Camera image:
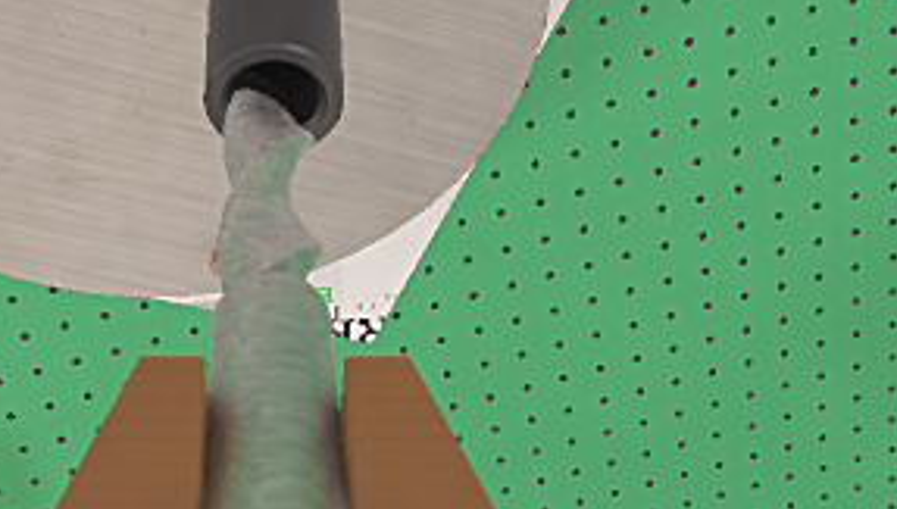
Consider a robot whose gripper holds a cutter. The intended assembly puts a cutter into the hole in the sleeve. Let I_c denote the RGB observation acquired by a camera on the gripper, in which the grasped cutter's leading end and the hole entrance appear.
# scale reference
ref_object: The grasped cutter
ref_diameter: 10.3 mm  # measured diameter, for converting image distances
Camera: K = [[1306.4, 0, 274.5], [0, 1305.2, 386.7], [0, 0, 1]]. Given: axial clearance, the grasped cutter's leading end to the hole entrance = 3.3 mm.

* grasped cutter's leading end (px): (268, 120)
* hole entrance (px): (274, 103)
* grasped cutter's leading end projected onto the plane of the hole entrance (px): (268, 102)
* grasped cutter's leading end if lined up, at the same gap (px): (274, 121)
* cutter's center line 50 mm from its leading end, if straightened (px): (266, 479)
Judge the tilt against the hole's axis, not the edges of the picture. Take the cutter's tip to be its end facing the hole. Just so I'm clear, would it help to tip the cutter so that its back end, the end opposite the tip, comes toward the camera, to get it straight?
No
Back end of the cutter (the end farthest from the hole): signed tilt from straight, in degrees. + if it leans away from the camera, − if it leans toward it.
-18°
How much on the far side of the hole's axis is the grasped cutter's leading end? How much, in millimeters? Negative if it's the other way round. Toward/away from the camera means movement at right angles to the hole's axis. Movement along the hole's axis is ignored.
0
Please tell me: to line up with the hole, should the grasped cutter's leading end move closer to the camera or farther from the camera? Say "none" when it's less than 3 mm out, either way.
none
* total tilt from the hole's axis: 18°
